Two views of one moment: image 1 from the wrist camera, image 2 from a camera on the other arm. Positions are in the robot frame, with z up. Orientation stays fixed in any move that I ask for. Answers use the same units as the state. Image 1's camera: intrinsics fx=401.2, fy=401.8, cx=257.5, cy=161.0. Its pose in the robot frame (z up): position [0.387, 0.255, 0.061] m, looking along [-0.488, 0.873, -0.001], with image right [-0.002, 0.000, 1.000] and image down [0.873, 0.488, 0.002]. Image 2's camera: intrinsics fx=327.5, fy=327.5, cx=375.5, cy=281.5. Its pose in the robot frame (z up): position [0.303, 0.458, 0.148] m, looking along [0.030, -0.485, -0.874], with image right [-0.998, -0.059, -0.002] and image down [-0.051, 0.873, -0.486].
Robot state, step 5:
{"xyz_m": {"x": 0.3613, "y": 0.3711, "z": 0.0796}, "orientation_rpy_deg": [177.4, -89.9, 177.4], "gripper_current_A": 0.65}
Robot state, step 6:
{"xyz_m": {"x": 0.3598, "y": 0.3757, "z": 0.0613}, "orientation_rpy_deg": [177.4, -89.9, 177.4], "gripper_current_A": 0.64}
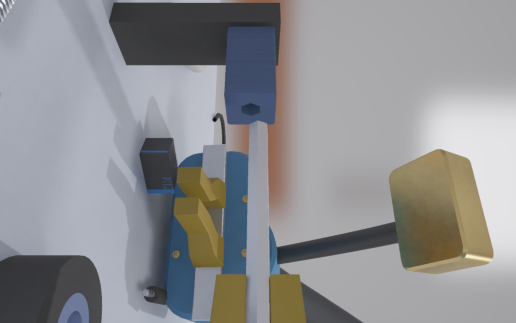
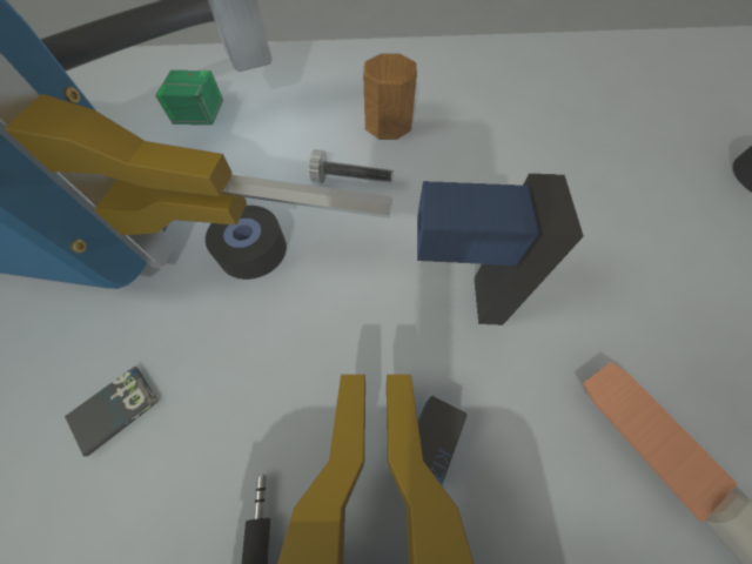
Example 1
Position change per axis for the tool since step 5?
{"x": -0.0015, "y": 0.0046, "z": -0.0183}
